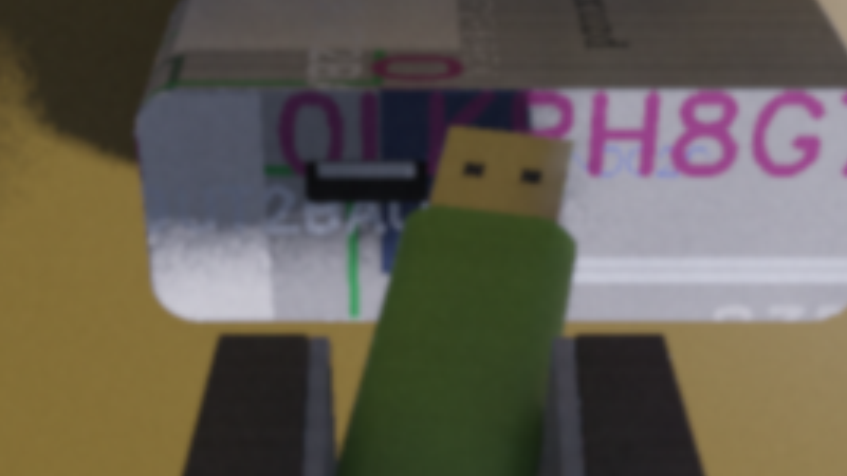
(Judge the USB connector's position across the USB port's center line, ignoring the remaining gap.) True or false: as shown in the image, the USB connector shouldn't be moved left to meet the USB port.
False

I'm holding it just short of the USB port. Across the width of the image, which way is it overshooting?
To the right.

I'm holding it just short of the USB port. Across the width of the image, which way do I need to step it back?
To the left.

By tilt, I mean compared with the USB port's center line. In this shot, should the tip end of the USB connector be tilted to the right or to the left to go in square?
It should be tilted to the left.

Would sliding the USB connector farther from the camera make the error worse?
No

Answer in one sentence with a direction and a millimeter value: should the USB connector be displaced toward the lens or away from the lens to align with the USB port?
It should be displaced 5 mm away from the lens.

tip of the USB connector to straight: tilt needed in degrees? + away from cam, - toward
+17°

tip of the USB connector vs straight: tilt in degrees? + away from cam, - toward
-17°

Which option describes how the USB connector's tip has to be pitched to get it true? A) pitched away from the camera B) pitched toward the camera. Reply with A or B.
A
